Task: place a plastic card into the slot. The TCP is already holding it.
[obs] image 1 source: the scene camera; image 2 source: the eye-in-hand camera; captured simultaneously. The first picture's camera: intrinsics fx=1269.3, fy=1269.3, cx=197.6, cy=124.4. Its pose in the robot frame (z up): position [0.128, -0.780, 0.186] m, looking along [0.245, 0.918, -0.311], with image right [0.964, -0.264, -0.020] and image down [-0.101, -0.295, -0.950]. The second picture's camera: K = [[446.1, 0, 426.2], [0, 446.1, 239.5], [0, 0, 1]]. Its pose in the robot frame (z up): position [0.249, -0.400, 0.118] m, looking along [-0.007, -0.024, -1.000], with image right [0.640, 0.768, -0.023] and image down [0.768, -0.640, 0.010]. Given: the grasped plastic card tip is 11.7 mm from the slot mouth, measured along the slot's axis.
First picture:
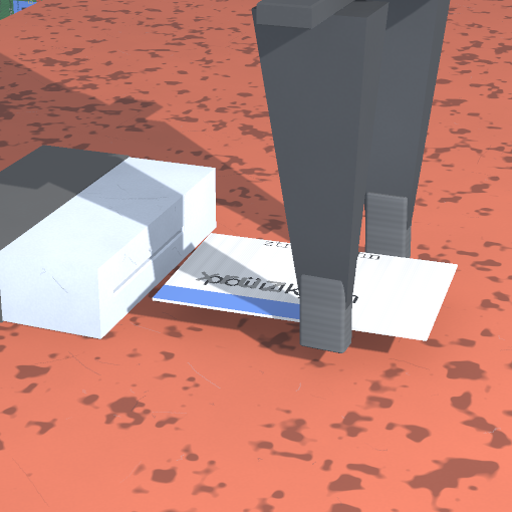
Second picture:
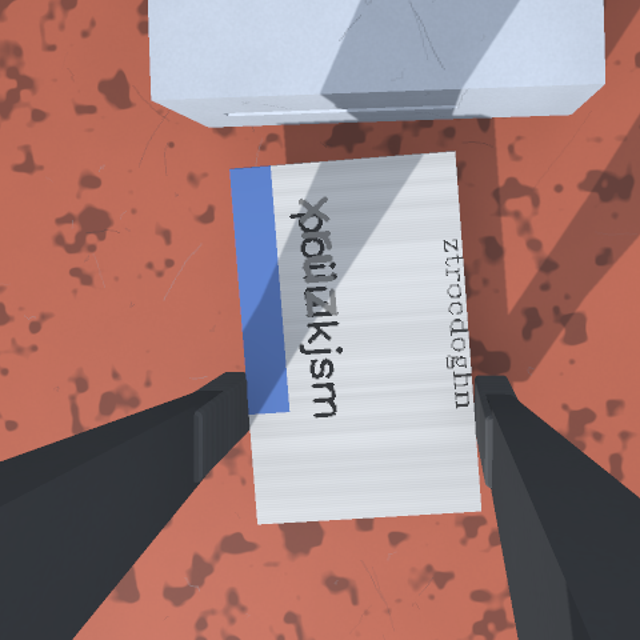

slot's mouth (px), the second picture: (340, 110)

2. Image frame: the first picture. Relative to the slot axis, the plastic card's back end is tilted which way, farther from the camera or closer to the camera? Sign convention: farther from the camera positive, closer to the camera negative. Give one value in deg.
+2.4

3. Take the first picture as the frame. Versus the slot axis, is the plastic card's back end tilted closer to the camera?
no
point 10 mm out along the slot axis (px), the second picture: (342, 152)
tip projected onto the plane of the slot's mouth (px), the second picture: (340, 110)
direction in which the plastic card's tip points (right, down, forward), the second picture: [-0.07, -1.00, -0.01]
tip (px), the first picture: (182, 264)
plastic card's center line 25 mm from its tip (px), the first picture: (254, 274)
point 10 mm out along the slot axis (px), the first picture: (178, 263)

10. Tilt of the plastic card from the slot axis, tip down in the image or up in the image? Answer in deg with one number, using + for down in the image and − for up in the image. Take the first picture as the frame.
+1.0
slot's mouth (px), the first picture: (150, 259)
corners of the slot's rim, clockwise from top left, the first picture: (115, 289), (181, 229), (182, 232), (116, 293)
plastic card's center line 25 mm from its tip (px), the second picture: (349, 264)
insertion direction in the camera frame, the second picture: [-0.03, -1.00, -0.01]
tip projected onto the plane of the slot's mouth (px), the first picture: (150, 259)
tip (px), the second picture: (342, 160)
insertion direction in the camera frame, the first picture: [-0.92, -0.10, 0.37]
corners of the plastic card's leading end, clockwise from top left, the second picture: (235, 168), (449, 151), (449, 151), (236, 168)
